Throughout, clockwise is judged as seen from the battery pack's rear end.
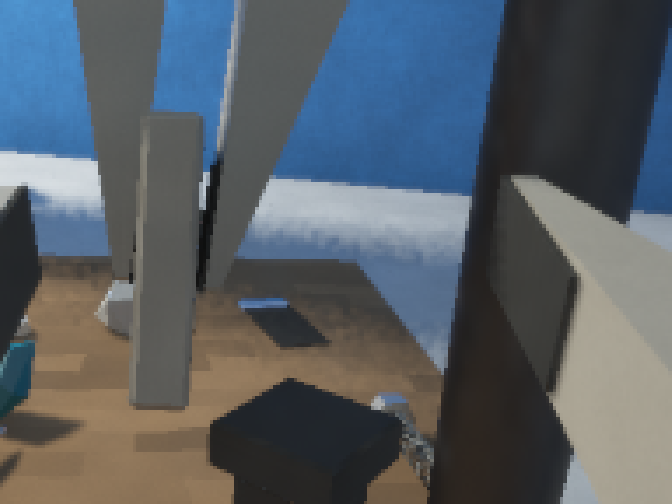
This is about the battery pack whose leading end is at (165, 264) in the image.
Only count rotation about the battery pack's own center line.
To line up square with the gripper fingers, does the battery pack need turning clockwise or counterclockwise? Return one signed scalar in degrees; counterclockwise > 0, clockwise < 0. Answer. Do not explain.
4.9

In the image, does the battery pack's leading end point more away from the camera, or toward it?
Toward
